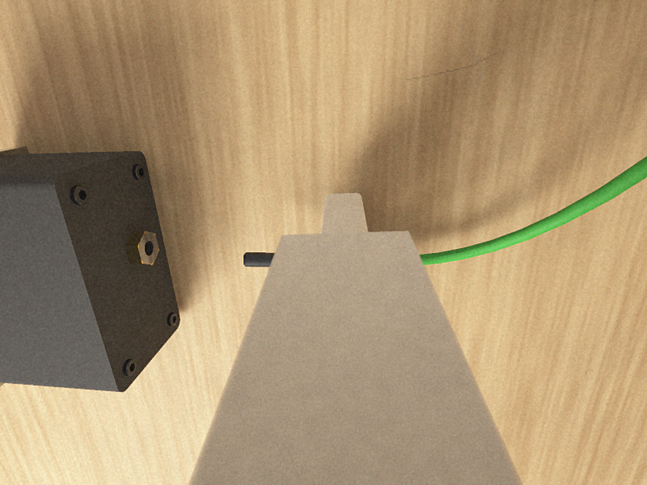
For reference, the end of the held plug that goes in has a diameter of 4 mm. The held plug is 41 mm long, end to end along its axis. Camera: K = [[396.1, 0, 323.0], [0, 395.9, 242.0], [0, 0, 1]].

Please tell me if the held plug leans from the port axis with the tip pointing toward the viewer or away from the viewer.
Toward
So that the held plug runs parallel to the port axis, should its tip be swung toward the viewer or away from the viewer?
Away
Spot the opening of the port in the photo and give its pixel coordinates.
x=148, y=248
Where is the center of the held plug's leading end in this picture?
x=243, y=259
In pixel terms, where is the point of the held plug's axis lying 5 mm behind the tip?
x=262, y=259
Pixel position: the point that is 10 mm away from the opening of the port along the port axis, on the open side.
x=182, y=248
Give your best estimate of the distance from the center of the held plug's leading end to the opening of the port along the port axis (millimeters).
28 mm
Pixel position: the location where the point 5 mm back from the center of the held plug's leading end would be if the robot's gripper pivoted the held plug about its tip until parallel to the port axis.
x=261, y=259
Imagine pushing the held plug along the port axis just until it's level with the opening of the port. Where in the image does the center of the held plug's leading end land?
x=148, y=257
